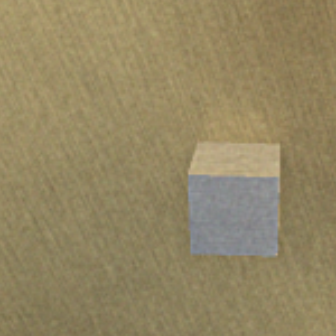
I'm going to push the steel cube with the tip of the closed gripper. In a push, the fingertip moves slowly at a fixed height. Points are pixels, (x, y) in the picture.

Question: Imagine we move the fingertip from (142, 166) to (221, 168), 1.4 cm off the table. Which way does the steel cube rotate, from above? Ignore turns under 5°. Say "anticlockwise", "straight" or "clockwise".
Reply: clockwise

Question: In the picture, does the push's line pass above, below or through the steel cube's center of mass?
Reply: Above it

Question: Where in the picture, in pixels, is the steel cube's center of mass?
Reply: (236, 197)

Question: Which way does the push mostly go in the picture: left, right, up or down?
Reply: right
